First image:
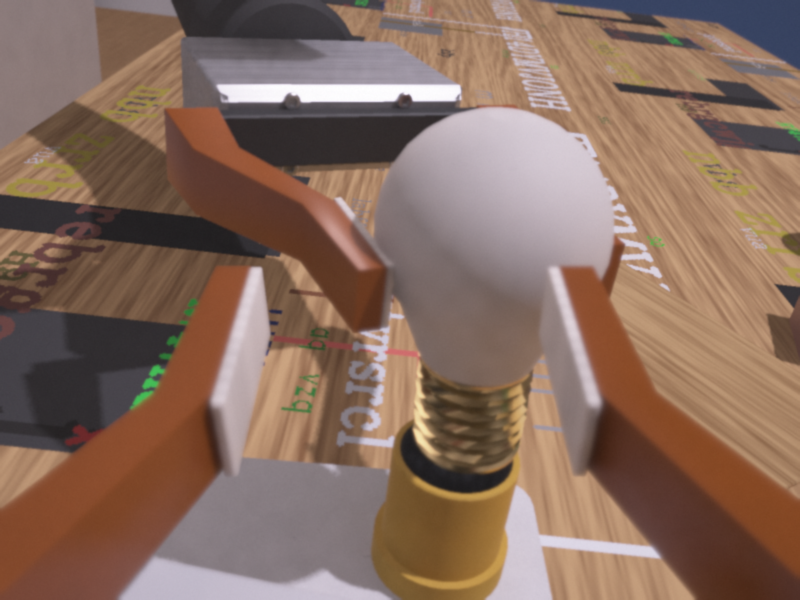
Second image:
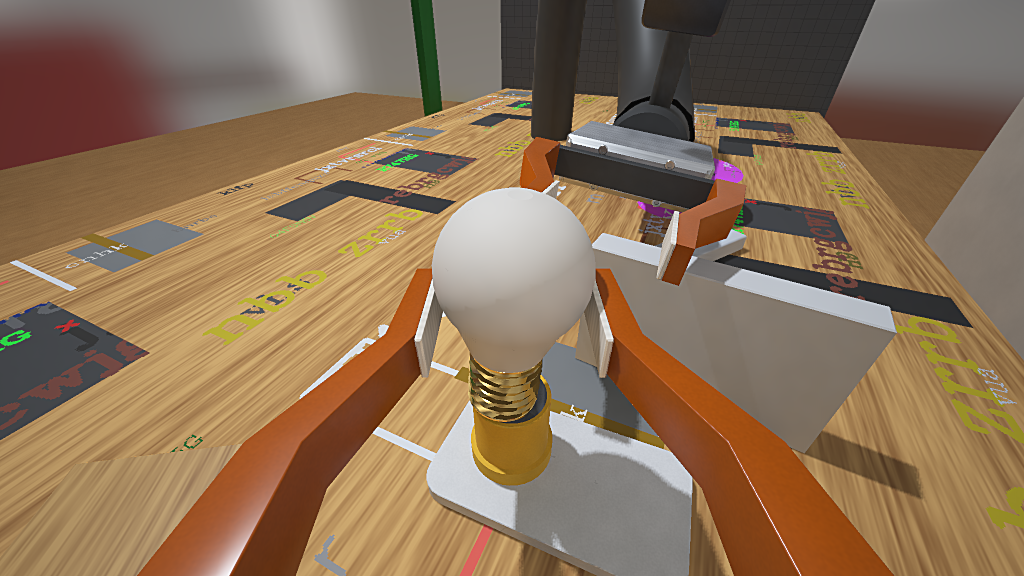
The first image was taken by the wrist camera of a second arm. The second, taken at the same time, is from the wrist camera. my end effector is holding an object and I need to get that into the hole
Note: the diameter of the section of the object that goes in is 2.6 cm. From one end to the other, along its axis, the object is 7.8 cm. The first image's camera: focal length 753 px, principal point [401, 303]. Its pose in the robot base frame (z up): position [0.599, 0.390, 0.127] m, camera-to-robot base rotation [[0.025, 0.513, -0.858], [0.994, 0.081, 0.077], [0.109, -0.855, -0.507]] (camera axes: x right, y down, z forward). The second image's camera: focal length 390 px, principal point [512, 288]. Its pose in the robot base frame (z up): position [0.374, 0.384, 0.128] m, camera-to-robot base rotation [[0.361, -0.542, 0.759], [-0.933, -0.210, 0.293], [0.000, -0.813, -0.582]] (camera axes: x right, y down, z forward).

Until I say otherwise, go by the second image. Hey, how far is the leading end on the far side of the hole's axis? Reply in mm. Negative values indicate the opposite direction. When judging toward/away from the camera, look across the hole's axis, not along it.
-2

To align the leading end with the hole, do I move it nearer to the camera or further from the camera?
further

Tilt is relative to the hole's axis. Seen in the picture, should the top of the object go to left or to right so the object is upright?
left

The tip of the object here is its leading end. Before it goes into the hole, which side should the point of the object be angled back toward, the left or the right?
It should be angled back toward the right.

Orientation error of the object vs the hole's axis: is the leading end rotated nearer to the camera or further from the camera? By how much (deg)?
0°

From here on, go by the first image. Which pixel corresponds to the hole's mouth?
[456, 452]

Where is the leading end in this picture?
[466, 438]

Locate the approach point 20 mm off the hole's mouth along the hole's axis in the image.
[469, 383]

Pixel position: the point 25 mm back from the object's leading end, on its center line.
[476, 352]

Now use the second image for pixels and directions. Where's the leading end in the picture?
[502, 394]

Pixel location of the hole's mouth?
[511, 393]

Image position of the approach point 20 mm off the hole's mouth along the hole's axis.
[511, 355]

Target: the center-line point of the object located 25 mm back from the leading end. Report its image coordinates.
[507, 345]

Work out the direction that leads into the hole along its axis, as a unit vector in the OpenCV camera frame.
[0.00, 0.81, 0.58]

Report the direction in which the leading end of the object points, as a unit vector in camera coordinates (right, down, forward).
[-0.07, 0.81, 0.58]

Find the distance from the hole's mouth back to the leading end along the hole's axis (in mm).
2

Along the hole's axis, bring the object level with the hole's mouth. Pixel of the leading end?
[502, 397]

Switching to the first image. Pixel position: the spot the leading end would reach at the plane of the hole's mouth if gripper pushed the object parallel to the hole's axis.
[465, 444]
